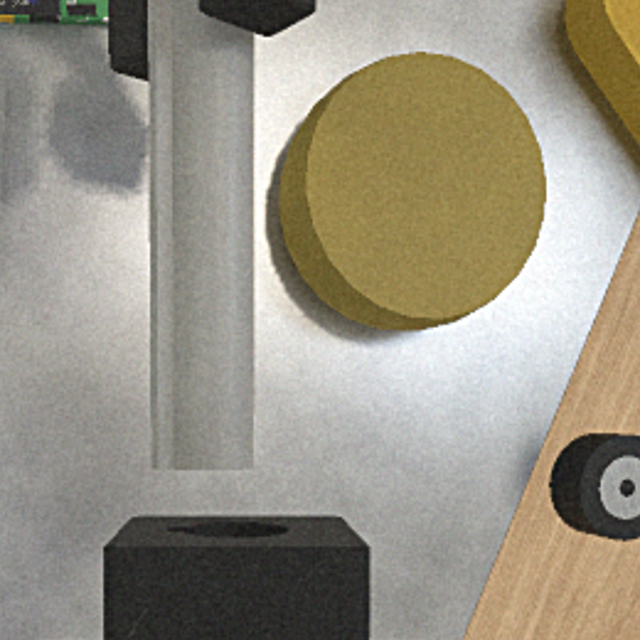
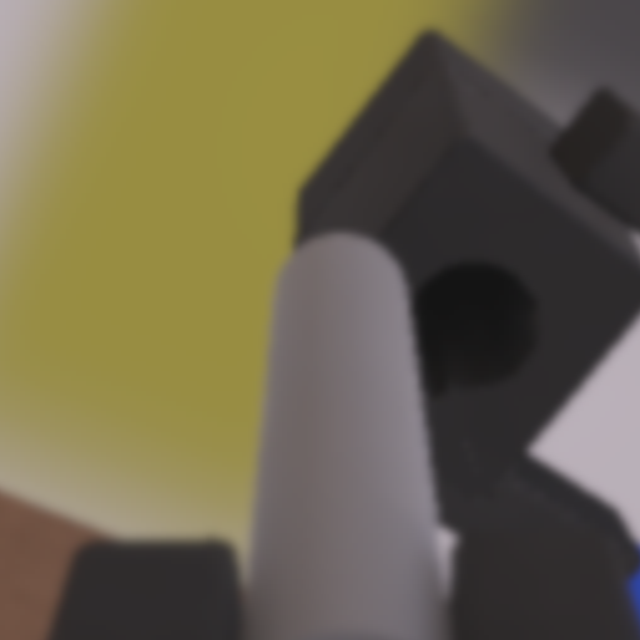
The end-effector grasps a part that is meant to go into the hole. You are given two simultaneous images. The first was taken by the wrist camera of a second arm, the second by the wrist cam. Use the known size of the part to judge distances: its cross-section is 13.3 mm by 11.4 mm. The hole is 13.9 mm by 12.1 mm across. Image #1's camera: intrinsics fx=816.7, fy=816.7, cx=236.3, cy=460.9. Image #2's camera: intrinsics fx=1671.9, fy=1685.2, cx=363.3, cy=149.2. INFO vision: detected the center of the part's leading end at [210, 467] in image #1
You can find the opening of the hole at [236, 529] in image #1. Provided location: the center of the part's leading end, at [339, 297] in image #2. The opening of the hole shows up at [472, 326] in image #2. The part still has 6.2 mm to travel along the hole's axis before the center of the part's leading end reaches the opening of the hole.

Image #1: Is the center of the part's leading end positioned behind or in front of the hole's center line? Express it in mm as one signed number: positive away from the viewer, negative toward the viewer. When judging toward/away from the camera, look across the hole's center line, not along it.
+12.6
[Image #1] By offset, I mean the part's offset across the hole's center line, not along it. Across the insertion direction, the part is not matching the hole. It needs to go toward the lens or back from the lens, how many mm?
Toward the lens, 12.6 mm.
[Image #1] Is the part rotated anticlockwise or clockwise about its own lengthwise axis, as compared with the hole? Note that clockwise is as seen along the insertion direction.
Anticlockwise
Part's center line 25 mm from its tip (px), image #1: [209, 272]
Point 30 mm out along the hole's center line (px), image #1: [236, 264]
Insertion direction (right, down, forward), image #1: [0.00, 1.00, 0.06]
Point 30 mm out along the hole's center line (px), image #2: [506, 467]
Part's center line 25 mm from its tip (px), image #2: [341, 412]
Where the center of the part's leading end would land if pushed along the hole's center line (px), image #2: [339, 275]
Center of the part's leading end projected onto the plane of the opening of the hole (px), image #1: [210, 515]
